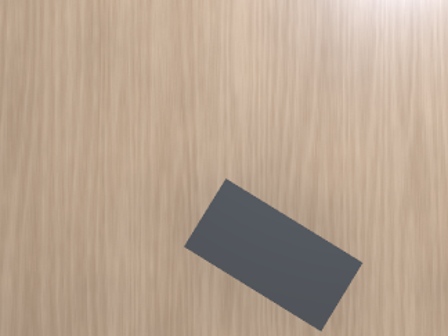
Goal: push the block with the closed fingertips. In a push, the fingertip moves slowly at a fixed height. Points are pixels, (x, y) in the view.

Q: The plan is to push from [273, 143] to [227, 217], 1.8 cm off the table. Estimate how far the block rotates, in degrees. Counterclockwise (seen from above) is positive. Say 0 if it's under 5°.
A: 27
